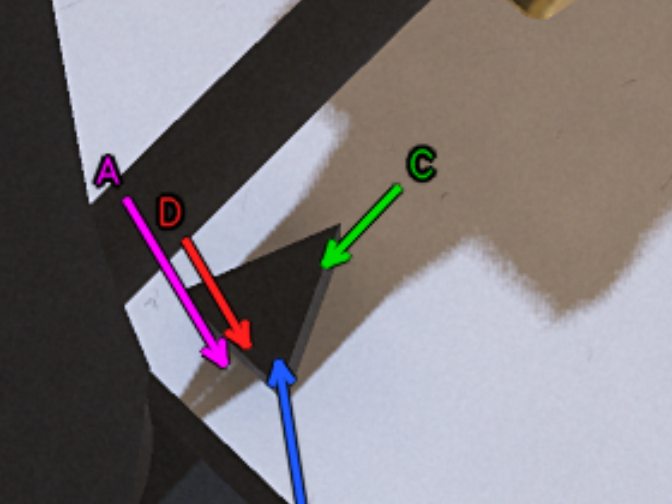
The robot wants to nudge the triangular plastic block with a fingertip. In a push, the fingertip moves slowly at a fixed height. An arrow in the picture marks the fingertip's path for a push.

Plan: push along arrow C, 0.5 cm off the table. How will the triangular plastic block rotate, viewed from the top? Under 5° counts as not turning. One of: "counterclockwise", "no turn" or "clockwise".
no turn
